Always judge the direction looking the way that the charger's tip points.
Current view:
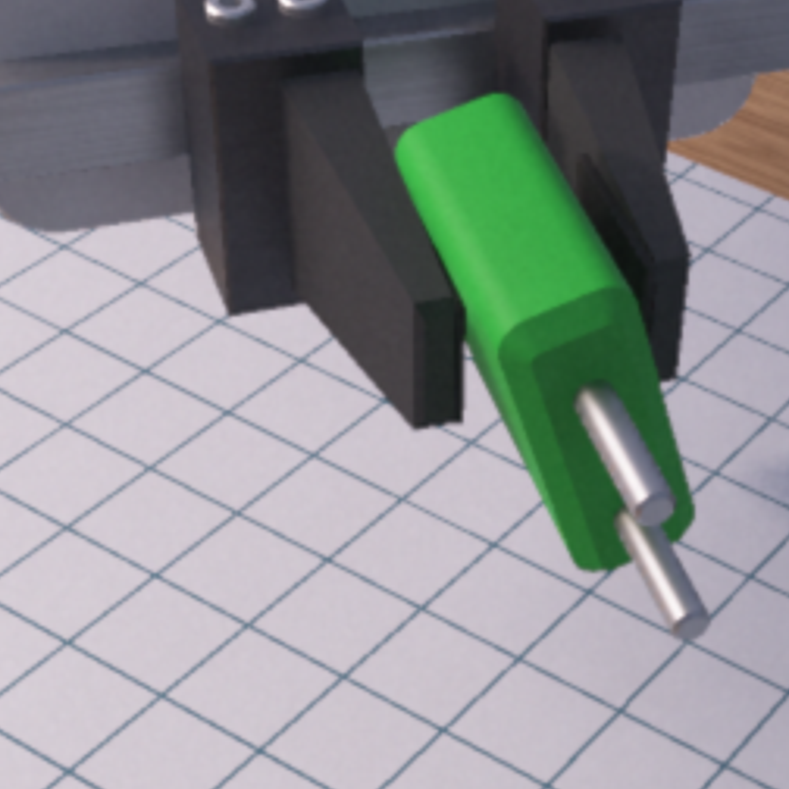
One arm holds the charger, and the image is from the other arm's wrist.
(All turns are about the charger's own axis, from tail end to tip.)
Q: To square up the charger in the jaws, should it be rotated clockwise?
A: No
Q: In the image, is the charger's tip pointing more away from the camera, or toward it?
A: Toward
